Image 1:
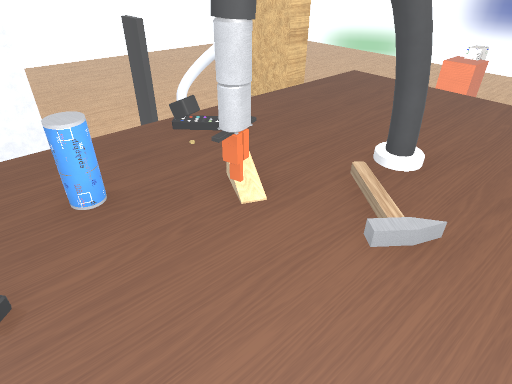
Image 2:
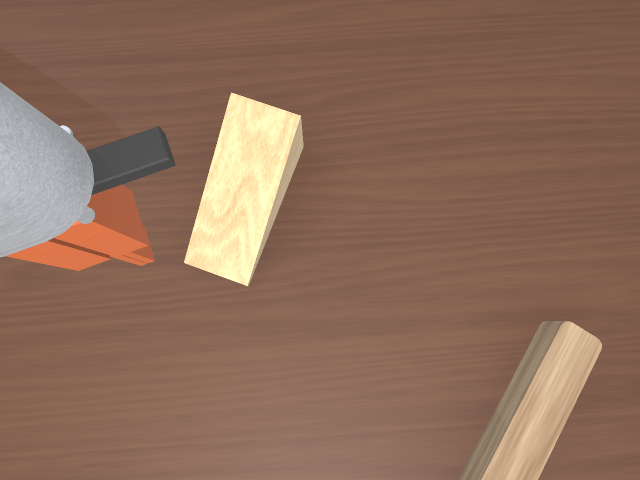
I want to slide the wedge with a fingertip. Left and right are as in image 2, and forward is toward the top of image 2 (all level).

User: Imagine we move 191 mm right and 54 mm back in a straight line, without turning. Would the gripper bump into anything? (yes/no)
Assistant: no
